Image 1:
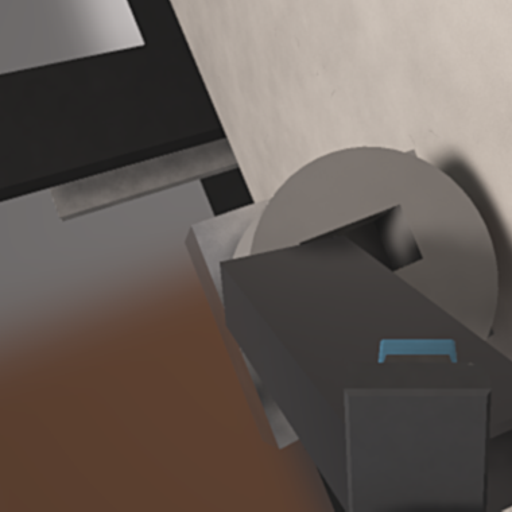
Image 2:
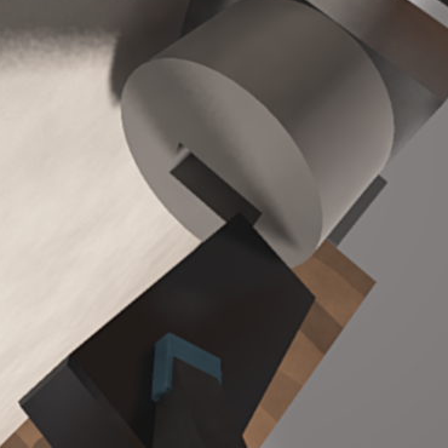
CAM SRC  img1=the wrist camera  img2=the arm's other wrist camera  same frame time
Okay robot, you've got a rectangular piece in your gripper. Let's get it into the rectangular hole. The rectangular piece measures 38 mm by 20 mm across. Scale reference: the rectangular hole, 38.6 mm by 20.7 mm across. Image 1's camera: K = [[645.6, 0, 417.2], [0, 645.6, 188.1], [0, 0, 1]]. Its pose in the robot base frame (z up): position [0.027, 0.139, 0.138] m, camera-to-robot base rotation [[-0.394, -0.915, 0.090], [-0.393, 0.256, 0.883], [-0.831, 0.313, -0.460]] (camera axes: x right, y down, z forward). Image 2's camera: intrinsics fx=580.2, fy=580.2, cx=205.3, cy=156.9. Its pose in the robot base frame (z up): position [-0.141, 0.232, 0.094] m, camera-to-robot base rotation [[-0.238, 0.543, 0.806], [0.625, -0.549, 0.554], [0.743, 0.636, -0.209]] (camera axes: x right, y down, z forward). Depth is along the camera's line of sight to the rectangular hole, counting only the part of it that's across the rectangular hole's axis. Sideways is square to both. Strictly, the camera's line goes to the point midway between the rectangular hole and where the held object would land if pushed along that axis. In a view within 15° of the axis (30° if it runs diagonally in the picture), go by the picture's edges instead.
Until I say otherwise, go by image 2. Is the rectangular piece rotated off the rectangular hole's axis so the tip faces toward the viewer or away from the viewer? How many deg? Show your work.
If it were straight, the rectangular piece would be seen about 60° from end-on
It's seen about 29° from end-on
Its rear end leans 60 - 29 = 31° toward the viewer, so its tip points away from the viewer
Answer: Away, 31°
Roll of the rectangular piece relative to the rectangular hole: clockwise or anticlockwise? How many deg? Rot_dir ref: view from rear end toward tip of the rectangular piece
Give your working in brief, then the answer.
Across its tip, its midline runs from (224, 230) to (293, 309)
Matched to the rectangular hole, that would run from (219, 235) to (298, 304)
So it's rolled about 9° clockwise
Answer: Clockwise, 9°
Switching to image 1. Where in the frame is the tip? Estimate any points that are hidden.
(285, 277)
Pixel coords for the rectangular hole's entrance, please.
(363, 251)
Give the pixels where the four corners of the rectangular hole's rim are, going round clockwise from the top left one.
(299, 242), (400, 204), (423, 258), (323, 302)
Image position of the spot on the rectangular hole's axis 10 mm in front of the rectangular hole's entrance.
(373, 245)
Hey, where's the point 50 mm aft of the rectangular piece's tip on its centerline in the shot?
(360, 356)
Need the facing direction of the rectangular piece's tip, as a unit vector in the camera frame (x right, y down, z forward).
[-0.52, -0.26, 0.81]
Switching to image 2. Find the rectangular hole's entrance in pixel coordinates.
(212, 191)
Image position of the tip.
(258, 269)
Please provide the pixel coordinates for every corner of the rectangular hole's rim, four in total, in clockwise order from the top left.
(179, 142), (262, 213), (244, 239), (168, 172)
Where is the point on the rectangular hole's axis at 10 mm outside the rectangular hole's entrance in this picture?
(195, 208)
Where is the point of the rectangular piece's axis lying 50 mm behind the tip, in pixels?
(199, 339)
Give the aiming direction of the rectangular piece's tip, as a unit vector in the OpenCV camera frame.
[0.39, -0.20, 0.90]
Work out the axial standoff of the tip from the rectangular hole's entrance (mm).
11.0 mm
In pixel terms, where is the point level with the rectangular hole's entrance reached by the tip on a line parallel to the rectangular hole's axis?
(276, 248)
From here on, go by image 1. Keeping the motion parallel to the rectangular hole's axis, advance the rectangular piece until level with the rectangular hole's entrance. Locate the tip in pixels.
(277, 282)
